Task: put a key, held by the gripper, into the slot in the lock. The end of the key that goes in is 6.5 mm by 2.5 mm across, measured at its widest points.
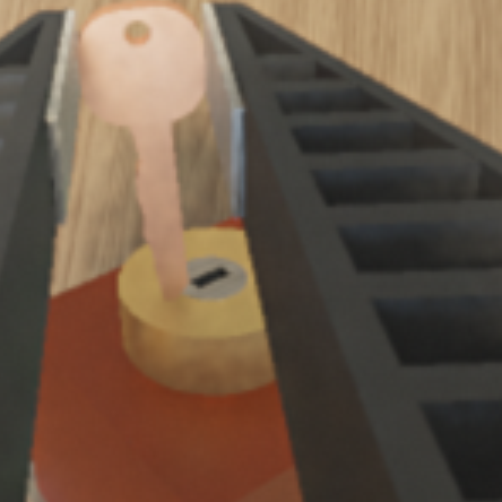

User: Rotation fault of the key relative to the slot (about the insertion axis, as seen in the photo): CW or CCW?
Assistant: CW

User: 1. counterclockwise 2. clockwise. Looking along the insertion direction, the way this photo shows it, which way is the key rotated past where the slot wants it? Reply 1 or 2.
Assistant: 2

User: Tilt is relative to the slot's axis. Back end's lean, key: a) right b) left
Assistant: b

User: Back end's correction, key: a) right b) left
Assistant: a

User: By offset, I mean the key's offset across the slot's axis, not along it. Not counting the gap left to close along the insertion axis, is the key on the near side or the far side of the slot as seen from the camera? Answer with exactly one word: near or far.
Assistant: near

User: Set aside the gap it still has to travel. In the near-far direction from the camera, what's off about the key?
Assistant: It's too near the camera.

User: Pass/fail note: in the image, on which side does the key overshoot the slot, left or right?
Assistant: Left

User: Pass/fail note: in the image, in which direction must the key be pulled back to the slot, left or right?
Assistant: Right

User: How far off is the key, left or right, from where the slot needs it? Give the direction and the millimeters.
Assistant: 6.9 mm left
